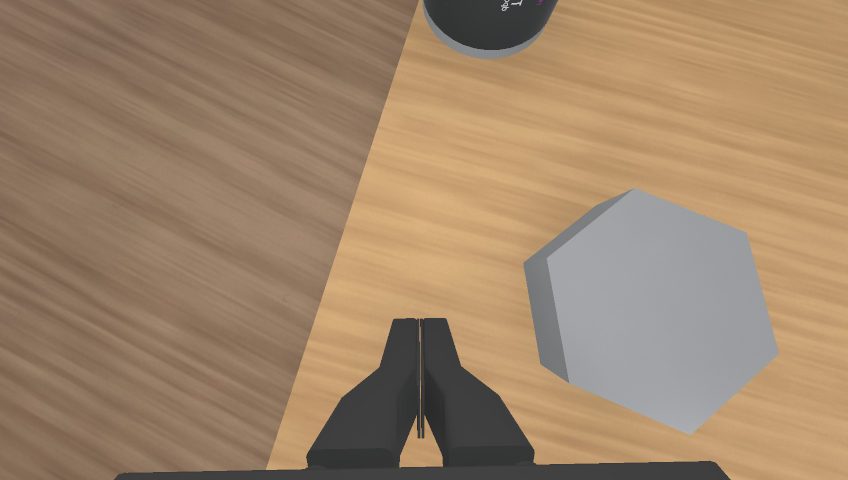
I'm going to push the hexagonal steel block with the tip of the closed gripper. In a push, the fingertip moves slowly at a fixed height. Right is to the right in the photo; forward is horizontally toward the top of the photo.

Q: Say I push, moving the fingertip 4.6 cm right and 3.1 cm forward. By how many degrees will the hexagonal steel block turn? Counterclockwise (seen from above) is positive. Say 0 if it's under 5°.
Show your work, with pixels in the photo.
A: The push goes from [420, 341] to [557, 244].
In the photo, it goes mostly right.
The center of mass is at [636, 303].
The push's line passes above the center of mass.
Pushing right, above the center of mass, turns it clockwise.
Answer: -13

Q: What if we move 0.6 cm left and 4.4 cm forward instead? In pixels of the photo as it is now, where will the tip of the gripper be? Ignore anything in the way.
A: [402, 206]

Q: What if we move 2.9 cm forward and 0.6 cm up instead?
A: [420, 248]

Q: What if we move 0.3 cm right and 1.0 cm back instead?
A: [428, 373]

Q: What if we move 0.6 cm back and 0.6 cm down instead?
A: [420, 355]
